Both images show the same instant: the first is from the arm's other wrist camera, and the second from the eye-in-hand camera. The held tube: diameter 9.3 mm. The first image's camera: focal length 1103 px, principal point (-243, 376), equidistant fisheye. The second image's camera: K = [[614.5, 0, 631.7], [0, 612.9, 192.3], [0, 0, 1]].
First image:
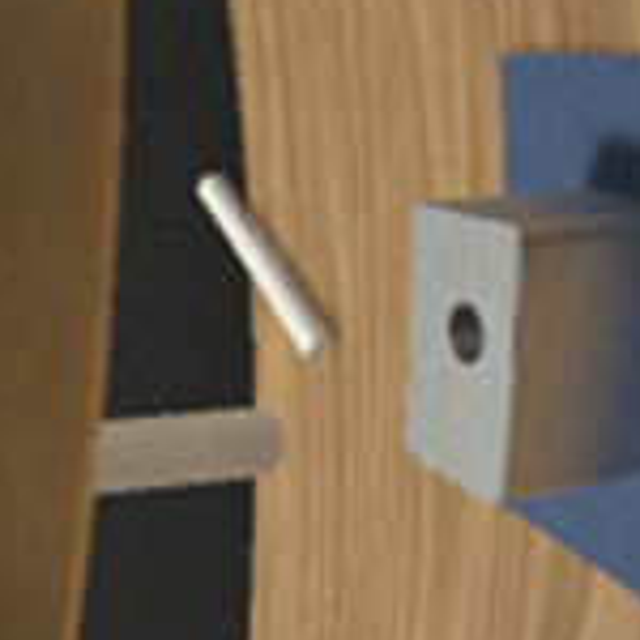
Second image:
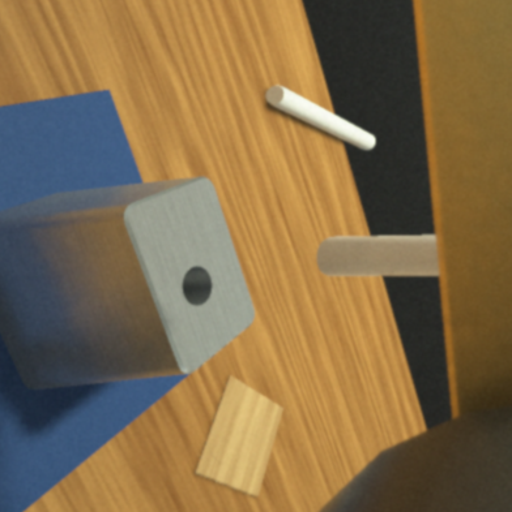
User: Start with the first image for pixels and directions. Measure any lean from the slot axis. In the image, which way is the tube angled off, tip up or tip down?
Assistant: Tip down

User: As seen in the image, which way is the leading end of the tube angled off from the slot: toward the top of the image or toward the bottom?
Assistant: bottom

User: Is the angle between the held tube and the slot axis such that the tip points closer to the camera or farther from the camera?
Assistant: farther

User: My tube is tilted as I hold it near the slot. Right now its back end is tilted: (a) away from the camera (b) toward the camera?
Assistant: b

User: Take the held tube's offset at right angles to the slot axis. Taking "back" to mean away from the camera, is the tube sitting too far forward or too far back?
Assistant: too far forward

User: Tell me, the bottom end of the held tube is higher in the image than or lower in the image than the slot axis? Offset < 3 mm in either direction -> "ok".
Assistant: lower

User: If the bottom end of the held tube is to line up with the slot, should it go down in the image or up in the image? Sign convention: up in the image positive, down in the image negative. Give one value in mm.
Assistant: 11.8

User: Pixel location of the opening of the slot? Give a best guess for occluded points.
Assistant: (465, 333)

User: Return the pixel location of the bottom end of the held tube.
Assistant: (269, 440)

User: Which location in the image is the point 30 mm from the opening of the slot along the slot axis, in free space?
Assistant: (310, 353)

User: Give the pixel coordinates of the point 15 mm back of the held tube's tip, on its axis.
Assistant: (176, 449)

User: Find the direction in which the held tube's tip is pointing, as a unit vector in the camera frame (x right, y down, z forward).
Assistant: [1.00, -0.06, 0.06]

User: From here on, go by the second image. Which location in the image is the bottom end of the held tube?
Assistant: (327, 256)

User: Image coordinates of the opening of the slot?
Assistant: (197, 285)

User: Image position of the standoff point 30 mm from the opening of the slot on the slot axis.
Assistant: (310, 273)

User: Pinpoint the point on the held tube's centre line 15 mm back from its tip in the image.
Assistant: (388, 255)

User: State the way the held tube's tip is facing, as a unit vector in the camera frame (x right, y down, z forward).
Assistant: [-1.00, 0.02, 0.09]

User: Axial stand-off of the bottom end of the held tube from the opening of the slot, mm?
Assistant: 42.5 mm

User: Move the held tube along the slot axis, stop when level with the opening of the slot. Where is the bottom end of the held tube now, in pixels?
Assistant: (153, 275)

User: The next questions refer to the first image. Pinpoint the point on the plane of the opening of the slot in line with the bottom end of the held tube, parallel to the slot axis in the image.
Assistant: (504, 404)
